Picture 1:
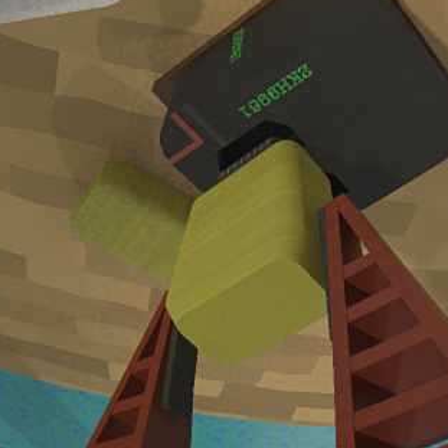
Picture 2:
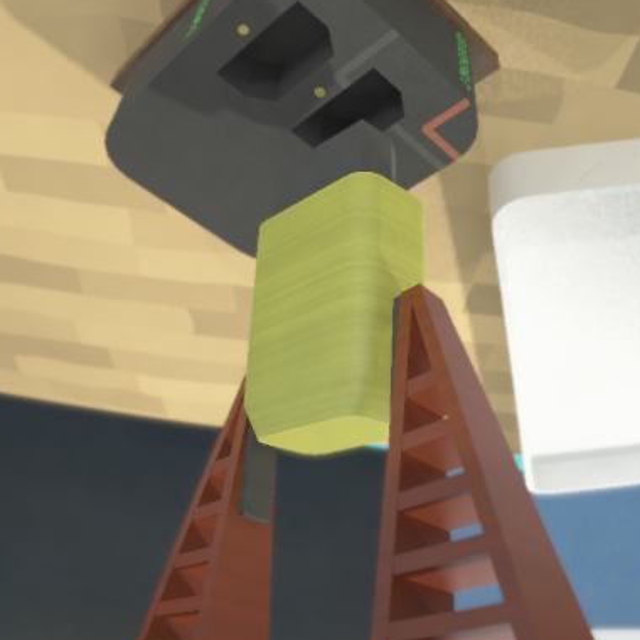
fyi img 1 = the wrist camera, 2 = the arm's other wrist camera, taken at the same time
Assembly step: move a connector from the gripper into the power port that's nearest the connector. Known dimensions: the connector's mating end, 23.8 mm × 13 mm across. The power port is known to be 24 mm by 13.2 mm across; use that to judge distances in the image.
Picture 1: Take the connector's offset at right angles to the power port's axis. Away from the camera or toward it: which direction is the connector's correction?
Away from the camera.
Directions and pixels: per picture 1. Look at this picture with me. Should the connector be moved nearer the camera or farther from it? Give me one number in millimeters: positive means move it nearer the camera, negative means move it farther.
-1.5 mm
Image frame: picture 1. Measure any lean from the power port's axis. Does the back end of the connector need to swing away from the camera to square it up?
Yes
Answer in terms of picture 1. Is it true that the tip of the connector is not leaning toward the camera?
Yes
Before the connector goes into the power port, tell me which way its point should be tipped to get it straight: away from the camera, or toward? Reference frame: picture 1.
Toward
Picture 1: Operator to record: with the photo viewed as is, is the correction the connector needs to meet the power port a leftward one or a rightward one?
Leftward
